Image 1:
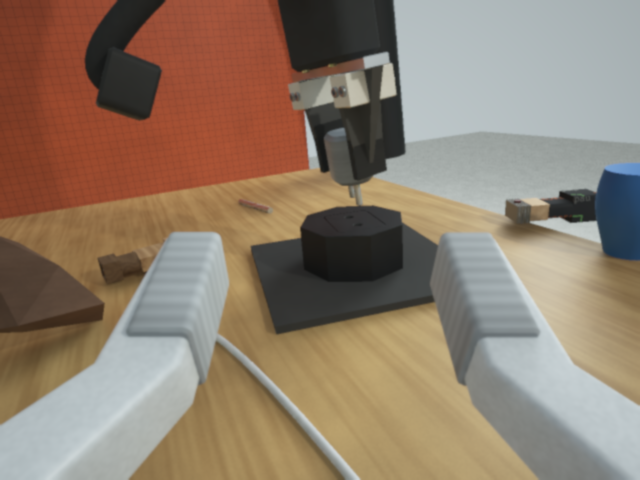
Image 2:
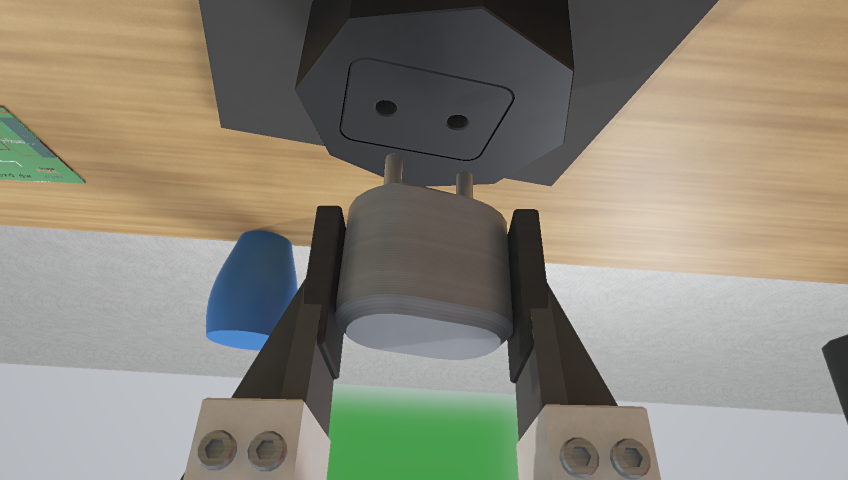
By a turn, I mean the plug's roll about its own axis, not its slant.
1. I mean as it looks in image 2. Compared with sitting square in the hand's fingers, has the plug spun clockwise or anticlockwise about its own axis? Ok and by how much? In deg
19° clockwise
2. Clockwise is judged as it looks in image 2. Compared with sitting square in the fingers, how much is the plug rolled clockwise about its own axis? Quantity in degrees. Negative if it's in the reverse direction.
+19
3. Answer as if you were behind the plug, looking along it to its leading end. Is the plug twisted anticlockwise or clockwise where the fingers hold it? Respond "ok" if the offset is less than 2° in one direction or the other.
Clockwise
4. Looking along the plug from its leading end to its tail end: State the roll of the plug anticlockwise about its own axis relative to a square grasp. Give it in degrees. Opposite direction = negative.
+19
